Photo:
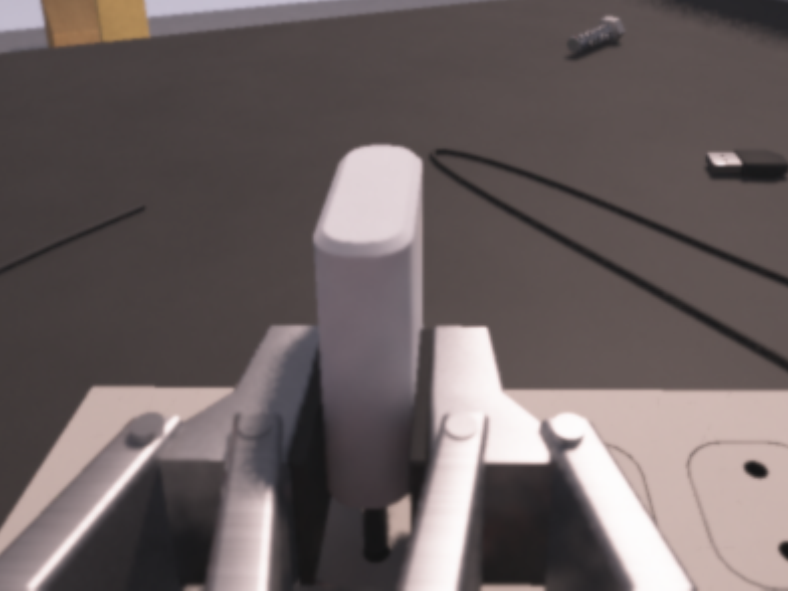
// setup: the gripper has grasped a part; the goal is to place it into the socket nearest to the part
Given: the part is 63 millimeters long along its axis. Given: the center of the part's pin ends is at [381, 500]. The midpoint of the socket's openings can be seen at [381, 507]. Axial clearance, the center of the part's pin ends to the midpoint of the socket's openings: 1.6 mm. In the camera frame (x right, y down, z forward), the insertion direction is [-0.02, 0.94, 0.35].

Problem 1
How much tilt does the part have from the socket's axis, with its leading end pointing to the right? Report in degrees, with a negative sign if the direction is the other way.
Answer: 0.0
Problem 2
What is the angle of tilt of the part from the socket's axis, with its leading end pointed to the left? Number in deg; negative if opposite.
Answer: 0.0
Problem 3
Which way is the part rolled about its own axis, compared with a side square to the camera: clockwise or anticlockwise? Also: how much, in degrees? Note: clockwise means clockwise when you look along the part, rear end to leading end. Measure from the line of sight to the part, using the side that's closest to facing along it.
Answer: Clockwise, 6.7°
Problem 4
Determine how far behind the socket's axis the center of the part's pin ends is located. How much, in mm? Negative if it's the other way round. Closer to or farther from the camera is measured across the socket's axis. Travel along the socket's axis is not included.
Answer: 0
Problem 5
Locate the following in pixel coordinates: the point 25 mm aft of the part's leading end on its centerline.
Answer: [378, 388]
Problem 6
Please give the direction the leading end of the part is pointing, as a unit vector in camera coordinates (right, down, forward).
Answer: [-0.02, 0.94, 0.34]
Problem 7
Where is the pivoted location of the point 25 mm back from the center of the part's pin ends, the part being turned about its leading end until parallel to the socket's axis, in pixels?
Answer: [378, 389]
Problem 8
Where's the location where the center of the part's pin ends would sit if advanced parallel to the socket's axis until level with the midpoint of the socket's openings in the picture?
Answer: [381, 507]
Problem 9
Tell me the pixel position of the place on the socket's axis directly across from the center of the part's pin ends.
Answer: [381, 500]
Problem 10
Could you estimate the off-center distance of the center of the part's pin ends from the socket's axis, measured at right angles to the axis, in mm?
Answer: 0 mm
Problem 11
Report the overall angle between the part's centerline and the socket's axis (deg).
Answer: 0.3°
